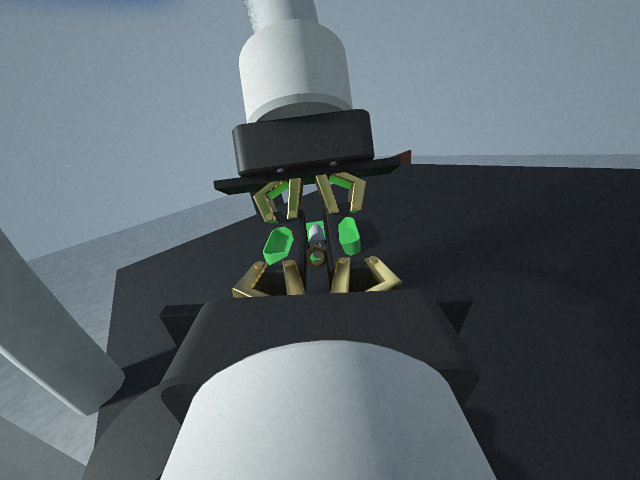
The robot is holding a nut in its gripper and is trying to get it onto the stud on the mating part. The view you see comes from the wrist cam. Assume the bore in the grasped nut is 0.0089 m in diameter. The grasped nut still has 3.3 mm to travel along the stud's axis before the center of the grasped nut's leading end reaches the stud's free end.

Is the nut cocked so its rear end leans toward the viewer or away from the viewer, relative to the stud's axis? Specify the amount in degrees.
away, 1°
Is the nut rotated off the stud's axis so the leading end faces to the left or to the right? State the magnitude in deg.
left, 7°
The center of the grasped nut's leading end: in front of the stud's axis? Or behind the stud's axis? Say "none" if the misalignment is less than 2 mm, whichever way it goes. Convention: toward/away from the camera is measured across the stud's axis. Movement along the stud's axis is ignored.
none
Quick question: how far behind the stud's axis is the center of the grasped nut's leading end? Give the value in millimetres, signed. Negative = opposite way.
-0.2
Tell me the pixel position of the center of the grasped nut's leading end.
(315, 254)
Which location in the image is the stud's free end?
(318, 253)
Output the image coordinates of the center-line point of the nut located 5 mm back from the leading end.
(316, 257)
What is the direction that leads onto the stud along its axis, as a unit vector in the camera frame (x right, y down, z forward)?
[-0.04, -0.24, 0.97]
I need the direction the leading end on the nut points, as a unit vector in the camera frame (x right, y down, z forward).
[-0.16, -0.24, 0.96]
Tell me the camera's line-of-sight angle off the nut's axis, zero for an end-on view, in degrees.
19°
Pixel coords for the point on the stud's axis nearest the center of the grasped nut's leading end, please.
(318, 254)
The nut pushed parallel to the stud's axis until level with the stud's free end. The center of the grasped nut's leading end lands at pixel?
(315, 253)
